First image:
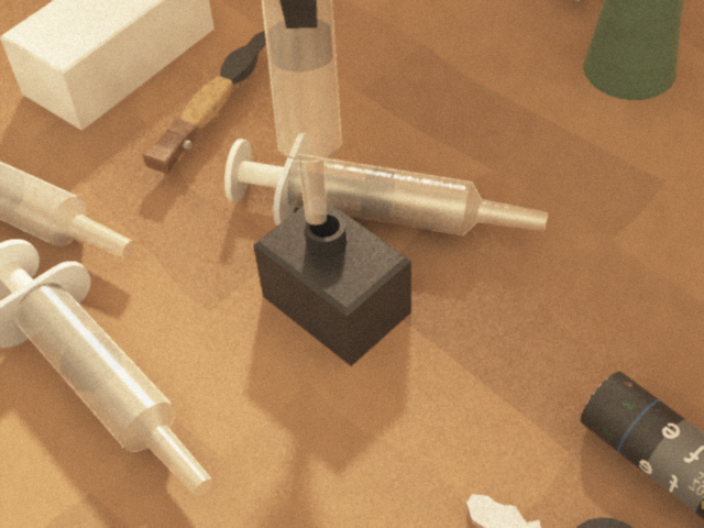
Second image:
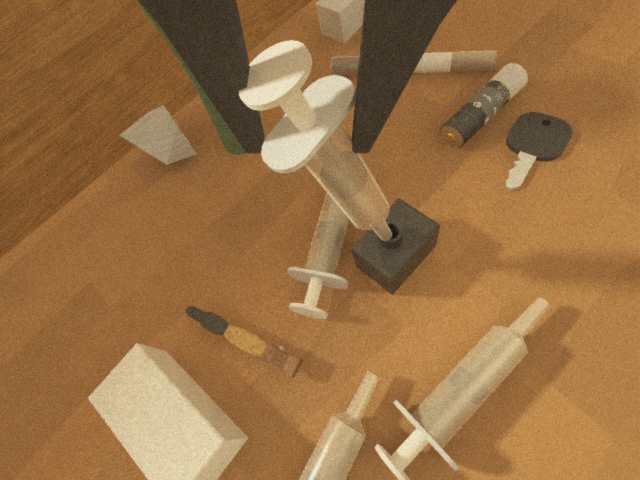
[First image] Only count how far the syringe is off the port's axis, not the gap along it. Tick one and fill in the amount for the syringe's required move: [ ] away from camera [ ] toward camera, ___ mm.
Toward camera, 2 mm

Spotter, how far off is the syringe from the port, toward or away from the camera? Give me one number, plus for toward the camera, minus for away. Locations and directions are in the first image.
-2 mm

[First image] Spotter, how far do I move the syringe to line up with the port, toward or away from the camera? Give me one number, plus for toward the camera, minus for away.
+2 mm

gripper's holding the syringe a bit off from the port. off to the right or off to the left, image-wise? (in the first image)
to the left

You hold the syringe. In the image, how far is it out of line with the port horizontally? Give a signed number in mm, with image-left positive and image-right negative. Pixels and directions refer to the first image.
+2 mm

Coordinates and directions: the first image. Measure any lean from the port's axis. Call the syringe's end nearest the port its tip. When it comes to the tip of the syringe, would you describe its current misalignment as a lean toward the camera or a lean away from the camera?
Toward
